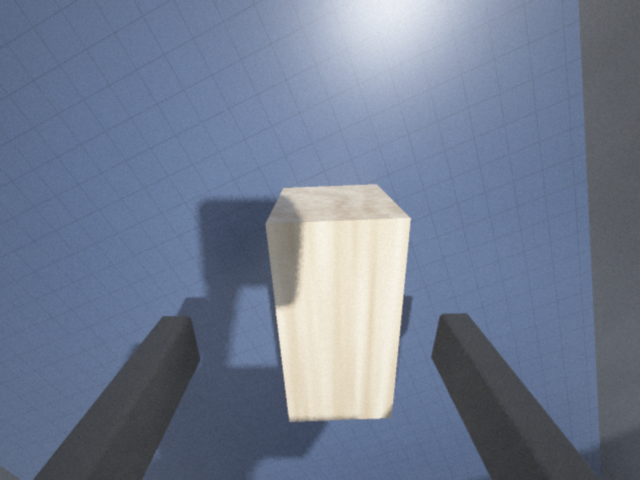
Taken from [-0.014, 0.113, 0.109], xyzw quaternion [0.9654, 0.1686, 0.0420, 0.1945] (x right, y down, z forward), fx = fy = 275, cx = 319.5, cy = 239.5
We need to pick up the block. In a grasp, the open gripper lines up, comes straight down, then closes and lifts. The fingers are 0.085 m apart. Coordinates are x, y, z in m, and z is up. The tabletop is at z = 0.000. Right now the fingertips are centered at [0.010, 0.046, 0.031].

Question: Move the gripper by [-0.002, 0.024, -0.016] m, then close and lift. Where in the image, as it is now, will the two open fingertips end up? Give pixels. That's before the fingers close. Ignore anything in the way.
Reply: [221, 258] and [444, 257]

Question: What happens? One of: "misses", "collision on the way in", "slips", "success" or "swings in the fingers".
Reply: success
